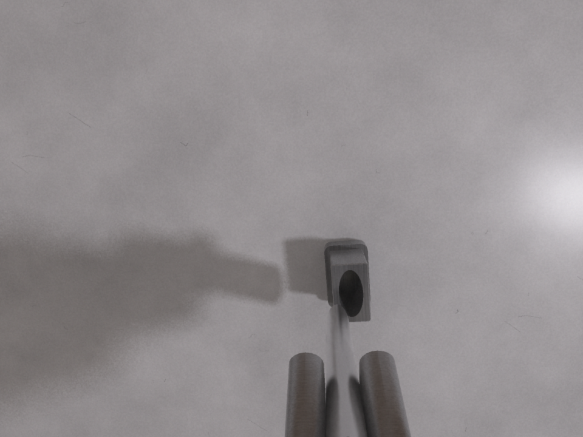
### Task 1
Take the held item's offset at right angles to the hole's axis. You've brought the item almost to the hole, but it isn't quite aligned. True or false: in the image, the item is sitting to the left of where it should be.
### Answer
True
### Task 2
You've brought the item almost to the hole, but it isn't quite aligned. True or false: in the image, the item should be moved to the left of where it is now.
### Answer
False
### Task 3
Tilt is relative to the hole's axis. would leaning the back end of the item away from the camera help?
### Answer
yes
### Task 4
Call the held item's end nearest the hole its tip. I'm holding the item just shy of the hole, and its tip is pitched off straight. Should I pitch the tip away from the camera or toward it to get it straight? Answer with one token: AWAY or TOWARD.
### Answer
TOWARD
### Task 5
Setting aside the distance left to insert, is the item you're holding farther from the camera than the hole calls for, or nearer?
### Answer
Farther
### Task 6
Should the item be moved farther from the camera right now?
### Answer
No
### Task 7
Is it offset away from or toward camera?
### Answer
Away
